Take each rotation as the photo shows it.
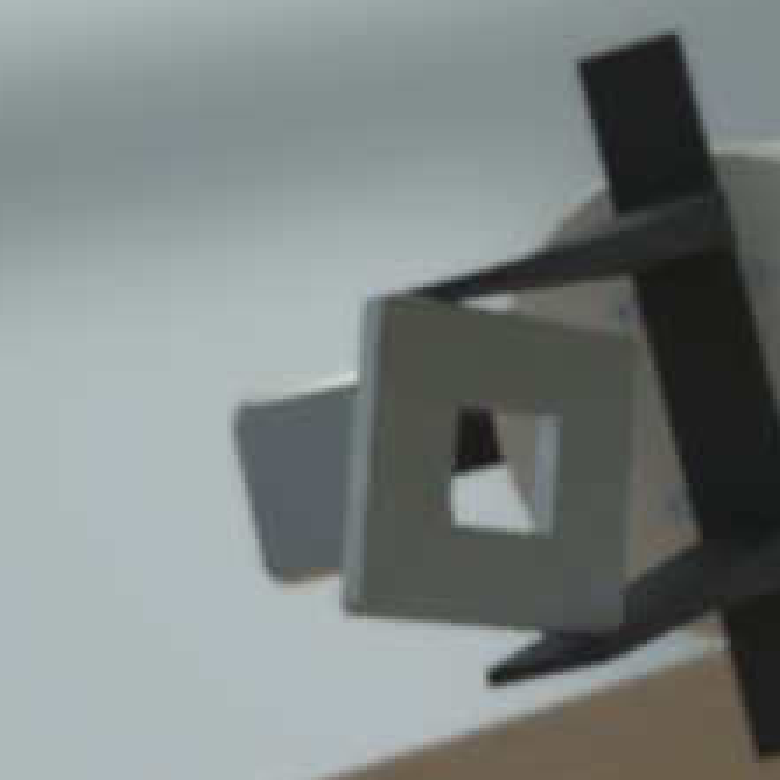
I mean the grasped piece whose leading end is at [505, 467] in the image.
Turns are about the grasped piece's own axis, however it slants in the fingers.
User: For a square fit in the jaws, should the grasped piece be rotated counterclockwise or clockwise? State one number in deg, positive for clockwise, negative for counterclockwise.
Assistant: -19
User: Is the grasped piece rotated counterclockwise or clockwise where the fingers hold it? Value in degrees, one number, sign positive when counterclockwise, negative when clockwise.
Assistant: -19
